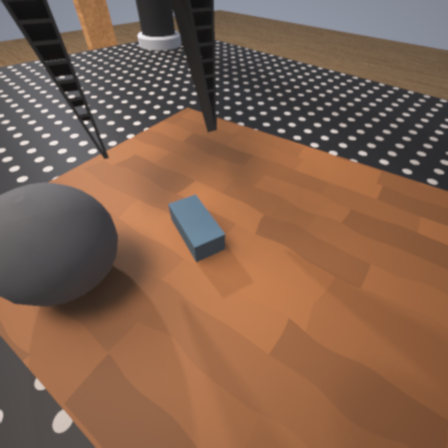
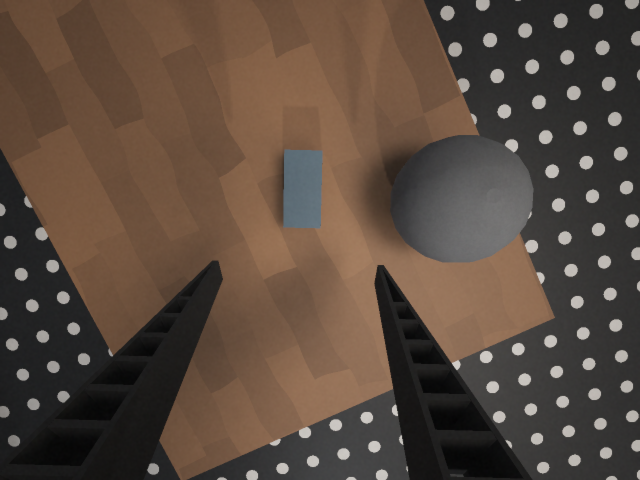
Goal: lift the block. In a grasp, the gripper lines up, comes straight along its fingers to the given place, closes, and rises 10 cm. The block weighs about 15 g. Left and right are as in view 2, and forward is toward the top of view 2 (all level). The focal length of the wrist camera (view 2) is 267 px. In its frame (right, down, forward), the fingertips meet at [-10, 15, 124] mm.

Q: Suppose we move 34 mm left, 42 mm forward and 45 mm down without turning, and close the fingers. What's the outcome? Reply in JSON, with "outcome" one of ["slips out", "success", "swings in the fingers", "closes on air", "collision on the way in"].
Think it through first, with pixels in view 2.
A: Open fingertips: [190, 189] and [306, 192]
Their height above the table: 7 mm
Way in: a finger hits the block at [305, 211].
Answer: {"outcome": "collision on the way in"}
